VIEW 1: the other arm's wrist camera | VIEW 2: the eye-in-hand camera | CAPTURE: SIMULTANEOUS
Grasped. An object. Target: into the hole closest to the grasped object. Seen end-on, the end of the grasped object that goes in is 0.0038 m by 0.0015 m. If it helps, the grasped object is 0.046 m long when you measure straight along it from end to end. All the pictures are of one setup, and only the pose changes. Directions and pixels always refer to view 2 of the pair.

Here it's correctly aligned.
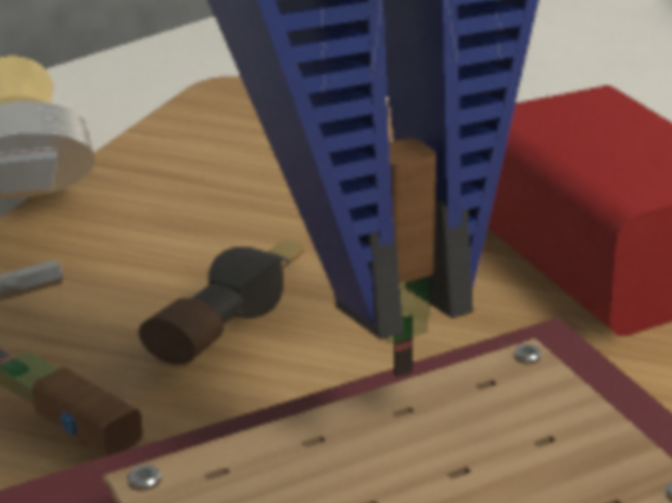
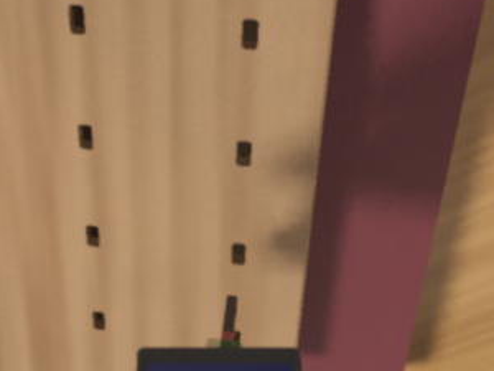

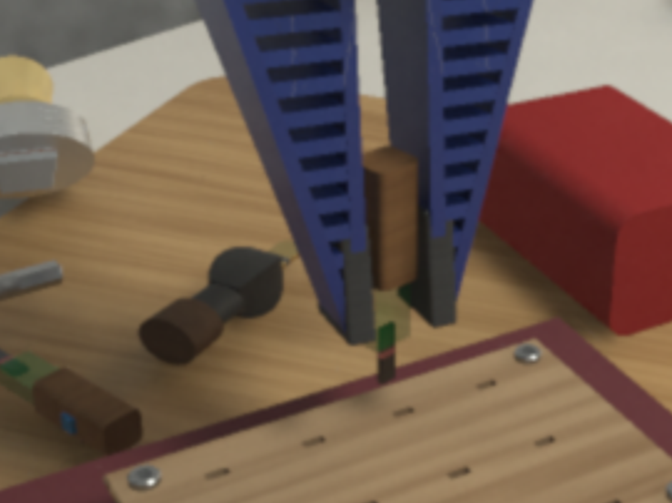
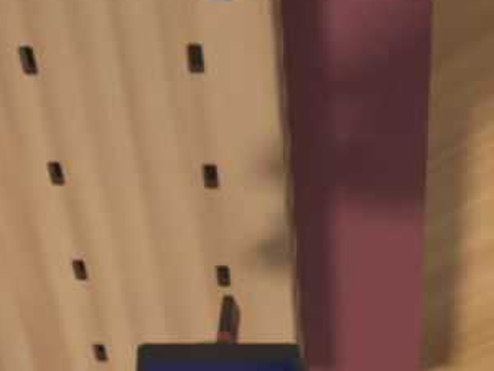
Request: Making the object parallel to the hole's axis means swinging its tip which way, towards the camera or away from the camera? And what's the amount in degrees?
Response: 0°
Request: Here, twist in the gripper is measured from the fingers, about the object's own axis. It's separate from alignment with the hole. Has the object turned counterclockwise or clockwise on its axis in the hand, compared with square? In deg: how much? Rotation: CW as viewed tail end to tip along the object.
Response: Counterclockwise, 21°
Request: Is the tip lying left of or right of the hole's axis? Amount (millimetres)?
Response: Right, 2 mm
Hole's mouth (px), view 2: (223, 276)
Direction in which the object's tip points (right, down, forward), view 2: [0.16, -0.50, 0.85]

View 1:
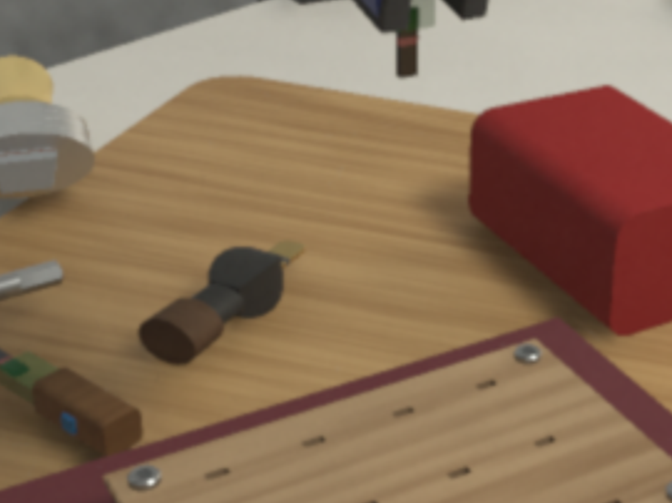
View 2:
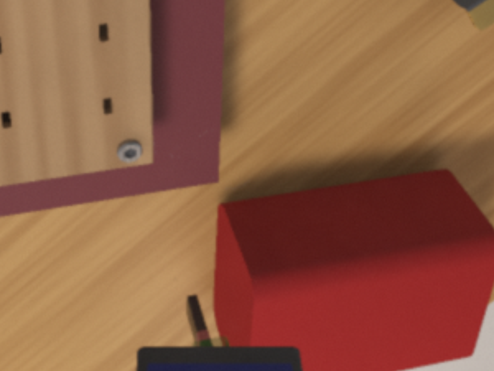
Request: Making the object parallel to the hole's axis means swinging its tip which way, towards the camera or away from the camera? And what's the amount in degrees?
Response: 0°
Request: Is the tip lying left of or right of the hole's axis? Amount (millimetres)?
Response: Right, 1 mm
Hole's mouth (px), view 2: (103, 32)
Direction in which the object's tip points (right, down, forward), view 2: [-0.22, -0.49, 0.84]
